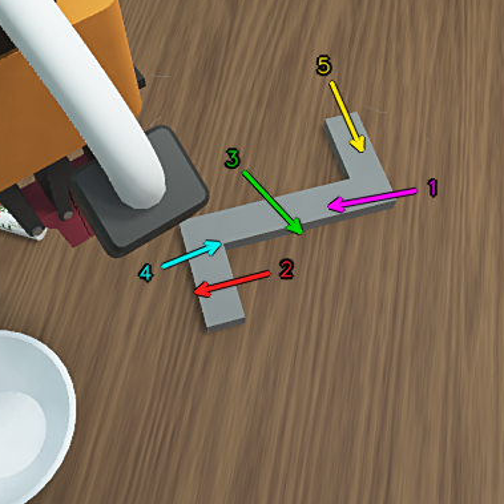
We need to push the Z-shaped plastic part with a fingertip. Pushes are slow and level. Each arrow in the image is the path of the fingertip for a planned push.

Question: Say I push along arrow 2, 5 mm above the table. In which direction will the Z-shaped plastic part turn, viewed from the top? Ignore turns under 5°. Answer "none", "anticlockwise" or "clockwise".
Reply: clockwise
